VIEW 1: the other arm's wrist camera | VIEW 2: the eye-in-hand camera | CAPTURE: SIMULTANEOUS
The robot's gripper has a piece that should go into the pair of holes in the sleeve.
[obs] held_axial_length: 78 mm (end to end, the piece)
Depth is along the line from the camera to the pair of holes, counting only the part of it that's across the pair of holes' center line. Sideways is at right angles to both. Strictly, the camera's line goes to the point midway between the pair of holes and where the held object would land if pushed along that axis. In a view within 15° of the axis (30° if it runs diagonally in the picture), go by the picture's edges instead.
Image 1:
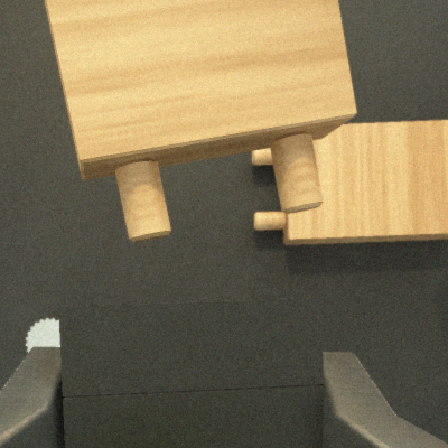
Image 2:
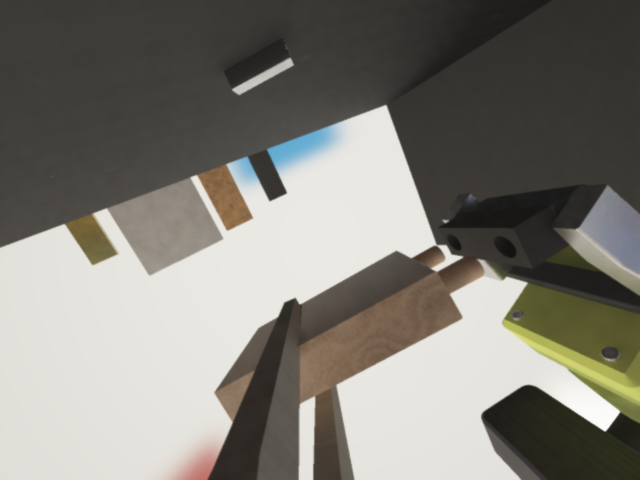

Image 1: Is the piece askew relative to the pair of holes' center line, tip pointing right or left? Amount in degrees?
9 degrees right

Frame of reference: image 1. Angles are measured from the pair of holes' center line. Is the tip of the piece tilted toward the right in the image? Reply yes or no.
yes

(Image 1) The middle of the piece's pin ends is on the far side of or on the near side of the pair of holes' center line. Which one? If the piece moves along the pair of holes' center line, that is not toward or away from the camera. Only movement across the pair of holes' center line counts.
far side

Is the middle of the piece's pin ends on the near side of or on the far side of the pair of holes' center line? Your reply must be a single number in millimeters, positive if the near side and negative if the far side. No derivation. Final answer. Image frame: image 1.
-4

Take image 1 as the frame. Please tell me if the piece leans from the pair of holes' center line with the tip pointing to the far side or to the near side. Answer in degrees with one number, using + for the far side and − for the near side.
2

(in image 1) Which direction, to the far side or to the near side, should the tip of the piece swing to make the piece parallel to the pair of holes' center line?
near side

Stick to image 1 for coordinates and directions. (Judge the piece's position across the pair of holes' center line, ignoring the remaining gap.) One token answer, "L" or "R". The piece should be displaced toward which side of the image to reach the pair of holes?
L

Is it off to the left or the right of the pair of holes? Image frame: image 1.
right

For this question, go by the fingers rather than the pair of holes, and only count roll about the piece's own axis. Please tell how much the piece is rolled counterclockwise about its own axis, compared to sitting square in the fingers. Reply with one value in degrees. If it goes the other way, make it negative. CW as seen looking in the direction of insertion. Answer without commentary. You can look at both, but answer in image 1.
17

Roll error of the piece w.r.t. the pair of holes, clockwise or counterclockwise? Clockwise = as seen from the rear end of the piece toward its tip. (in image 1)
counterclockwise

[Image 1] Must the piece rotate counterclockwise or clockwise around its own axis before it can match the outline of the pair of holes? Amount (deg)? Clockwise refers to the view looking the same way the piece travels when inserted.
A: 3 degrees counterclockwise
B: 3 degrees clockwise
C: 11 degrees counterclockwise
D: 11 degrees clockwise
B
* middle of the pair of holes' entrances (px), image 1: [188, 302]
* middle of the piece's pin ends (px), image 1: [228, 224]
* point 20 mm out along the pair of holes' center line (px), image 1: [183, 173]
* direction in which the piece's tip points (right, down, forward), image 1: [0.20, 0.98, 0.09]
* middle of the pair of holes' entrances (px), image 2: [476, 244]
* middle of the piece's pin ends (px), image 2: [456, 257]
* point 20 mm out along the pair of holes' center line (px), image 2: [428, 273]
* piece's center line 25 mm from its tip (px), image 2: [387, 295]
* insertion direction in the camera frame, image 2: [0.86, -0.50, 0.08]
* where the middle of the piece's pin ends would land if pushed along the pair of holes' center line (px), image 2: [487, 238]
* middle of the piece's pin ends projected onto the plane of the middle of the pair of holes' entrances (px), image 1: [230, 300]

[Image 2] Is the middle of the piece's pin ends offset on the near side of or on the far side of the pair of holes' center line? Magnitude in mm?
8 mm to the near side

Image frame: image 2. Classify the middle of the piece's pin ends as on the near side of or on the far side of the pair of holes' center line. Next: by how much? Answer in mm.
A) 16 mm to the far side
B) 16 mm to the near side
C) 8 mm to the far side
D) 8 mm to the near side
D
